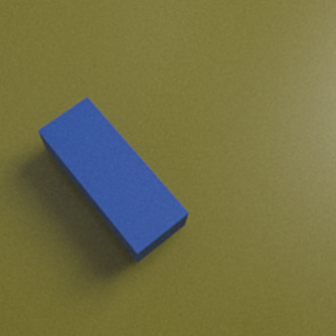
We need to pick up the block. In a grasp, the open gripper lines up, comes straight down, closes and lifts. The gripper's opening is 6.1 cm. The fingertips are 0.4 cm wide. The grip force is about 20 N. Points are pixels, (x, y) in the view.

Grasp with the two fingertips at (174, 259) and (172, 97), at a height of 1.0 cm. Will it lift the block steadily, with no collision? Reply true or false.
false
